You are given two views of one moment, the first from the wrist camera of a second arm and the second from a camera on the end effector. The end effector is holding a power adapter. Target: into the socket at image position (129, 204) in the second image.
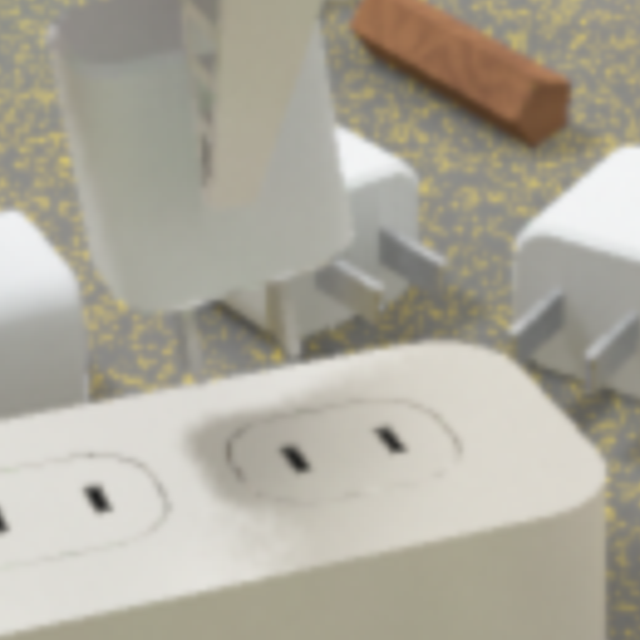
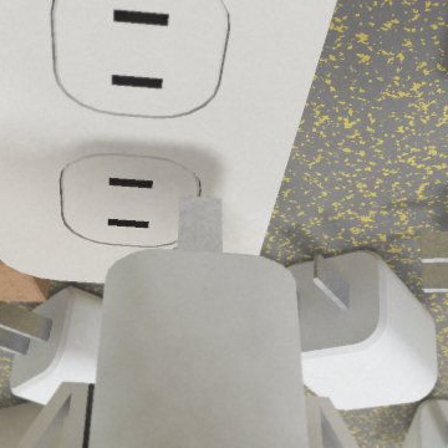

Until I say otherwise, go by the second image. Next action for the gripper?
Swing the power adapter's back end 7 degrees farther from the camera, pivoting on its tip. Shift the power adapter 10.9 mm left and 9.5 mm farther from the camera. Then slide it straight in.
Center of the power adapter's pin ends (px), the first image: (241, 362)
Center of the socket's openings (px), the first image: (343, 449)
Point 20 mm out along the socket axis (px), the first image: (339, 304)
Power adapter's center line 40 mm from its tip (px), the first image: (190, 75)
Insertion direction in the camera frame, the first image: [0.02, 0.96, 0.27]
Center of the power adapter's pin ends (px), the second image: (196, 224)
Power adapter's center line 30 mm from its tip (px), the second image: (193, 404)
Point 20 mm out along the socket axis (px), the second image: (120, 313)
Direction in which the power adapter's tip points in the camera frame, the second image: [0.00, -0.73, 0.69]
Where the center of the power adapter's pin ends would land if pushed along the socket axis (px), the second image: (197, 176)
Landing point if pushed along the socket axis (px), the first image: (244, 426)
